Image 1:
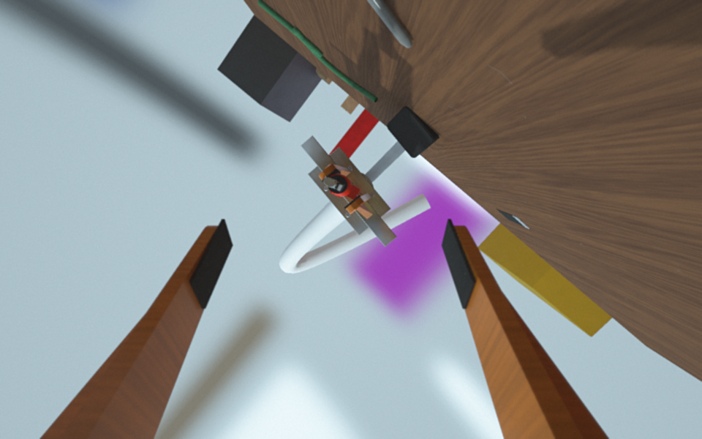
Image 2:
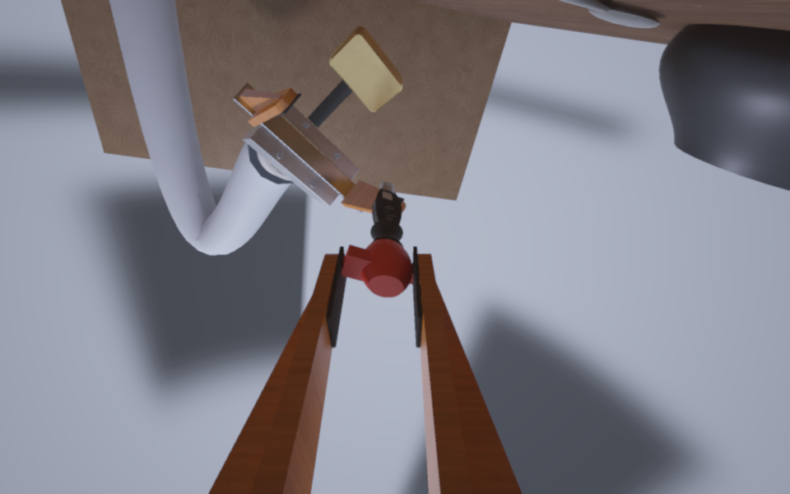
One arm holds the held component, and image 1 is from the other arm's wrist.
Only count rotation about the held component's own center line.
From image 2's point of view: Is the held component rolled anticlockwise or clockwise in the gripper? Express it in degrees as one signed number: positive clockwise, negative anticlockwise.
21.2
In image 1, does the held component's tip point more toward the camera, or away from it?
toward
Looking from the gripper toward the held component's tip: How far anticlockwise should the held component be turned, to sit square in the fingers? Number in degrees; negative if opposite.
21.2
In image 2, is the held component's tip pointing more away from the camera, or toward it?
away
